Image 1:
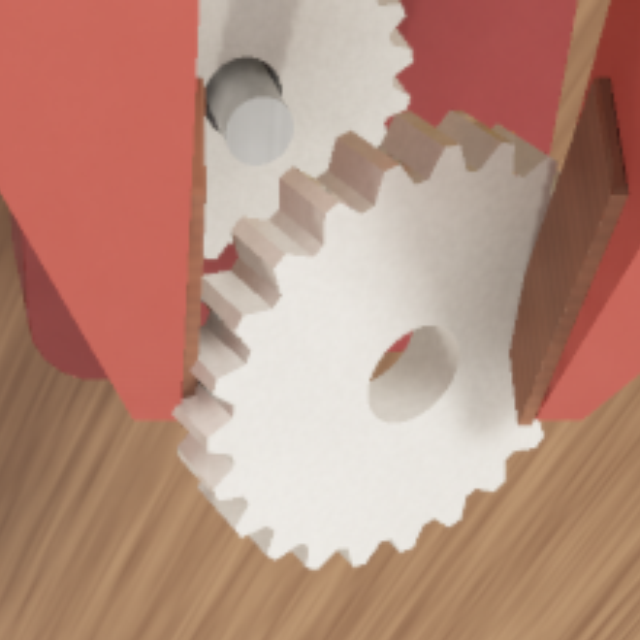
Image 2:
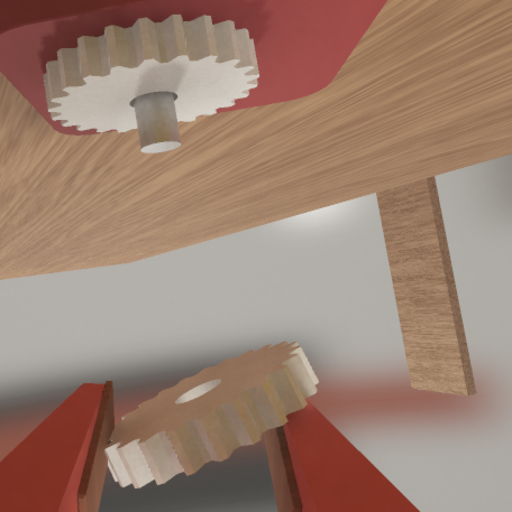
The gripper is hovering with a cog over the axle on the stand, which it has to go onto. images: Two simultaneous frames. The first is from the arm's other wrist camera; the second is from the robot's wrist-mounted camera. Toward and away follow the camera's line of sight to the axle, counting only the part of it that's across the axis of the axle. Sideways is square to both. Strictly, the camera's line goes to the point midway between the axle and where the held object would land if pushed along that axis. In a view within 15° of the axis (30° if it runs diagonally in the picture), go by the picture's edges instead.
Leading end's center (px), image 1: [370, 337]
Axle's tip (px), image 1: [259, 131]
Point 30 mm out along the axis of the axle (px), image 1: [321, 253]
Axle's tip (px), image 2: [160, 147]
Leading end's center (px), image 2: [198, 391]
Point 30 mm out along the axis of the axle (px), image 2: [183, 295]
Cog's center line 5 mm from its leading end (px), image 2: [209, 415]
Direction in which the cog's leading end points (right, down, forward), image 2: [-0.44, -0.89, 0.09]
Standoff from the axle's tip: 49 mm
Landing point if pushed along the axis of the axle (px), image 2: [160, 146]
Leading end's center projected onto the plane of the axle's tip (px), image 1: [259, 122]
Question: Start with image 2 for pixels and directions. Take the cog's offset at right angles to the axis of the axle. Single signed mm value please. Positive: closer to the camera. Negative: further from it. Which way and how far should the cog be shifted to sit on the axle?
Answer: -1
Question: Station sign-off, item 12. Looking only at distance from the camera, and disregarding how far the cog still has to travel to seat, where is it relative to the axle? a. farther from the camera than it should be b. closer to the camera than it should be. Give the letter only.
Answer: b
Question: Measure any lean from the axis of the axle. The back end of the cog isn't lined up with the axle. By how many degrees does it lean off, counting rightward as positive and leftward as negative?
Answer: +18°
